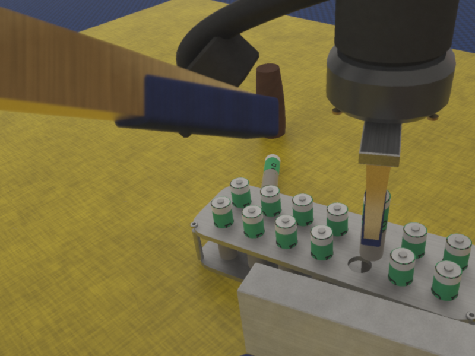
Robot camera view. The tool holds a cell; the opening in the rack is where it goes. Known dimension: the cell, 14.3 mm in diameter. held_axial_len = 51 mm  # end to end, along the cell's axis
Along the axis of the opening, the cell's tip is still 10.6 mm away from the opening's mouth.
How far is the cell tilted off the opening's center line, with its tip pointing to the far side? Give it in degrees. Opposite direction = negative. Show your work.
Tip at [371, 252]
10 mm back along its center line: [372, 242]
If it were straight, that would be at [371, 240]
The difference has a component of 1.4 px to the near side
At about 1.11 px/mm, that's 1.4 / 1.11 = 1.3 mm
Its upper end leans asin(1.3 / 10) = 7° that way, so its tip points to the far side
Answer: 7

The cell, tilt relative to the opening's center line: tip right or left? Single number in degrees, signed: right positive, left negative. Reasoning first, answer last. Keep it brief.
Tip at [371, 252]
10 mm back along its center line: [372, 242]
If it were straight, that would be at [371, 240]
The difference has a component of 0.5 px right
At about 1.72 px/mm, that's 0.5 / 1.72 = 0.3 mm
Its upper end leans asin(0.3 / 10) = 2° that way, so its tip points left
Answer: -2
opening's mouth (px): [359, 264]
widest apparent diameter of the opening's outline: 24 px
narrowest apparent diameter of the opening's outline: 16 px
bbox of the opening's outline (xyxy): [347, 256, 371, 272]
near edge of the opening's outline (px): [359, 272]
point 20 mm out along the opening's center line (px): [360, 240]
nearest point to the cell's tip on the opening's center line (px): [360, 252]
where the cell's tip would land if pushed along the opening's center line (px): [370, 265]
